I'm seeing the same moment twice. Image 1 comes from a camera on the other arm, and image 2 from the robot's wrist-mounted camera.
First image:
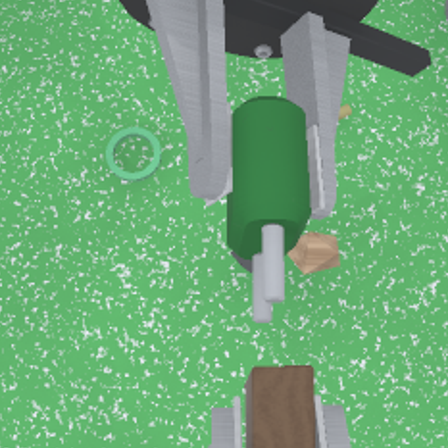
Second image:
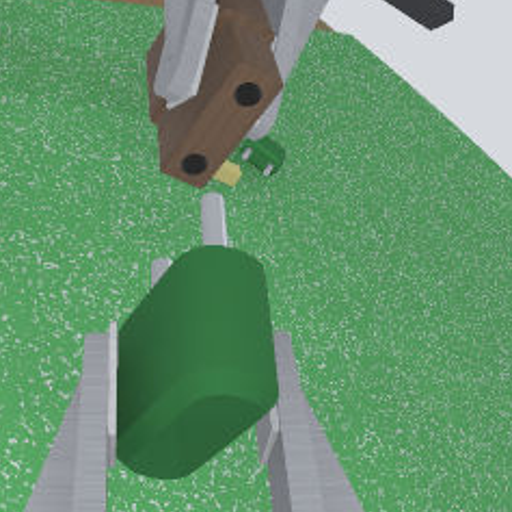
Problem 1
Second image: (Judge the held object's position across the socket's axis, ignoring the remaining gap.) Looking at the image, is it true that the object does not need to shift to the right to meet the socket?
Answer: No

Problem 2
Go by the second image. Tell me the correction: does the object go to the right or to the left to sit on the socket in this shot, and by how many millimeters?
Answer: To the right, 9.0 millimeters

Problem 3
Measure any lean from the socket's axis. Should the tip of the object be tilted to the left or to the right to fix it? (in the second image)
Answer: The tip should be tilted to the left.

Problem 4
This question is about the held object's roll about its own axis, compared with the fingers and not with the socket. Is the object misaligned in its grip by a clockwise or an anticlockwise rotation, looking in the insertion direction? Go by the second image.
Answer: Clockwise

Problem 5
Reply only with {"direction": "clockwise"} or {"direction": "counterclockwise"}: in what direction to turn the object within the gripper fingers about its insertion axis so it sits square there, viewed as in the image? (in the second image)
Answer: {"direction": "counterclockwise"}

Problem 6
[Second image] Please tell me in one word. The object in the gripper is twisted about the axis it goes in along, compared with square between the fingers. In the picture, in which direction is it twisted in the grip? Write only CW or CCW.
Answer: CW

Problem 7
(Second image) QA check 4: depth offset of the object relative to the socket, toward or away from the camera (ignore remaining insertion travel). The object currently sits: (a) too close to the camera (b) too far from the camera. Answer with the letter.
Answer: b

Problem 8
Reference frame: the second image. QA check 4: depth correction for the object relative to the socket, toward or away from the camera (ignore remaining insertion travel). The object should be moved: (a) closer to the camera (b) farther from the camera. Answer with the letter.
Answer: a

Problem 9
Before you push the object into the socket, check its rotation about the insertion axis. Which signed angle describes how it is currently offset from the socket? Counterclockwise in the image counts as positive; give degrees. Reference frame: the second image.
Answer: +3°

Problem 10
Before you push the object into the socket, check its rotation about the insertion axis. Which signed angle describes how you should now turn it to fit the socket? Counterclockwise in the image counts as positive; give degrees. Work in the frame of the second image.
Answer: -3°

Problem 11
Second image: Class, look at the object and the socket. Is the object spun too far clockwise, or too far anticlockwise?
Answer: anticlockwise
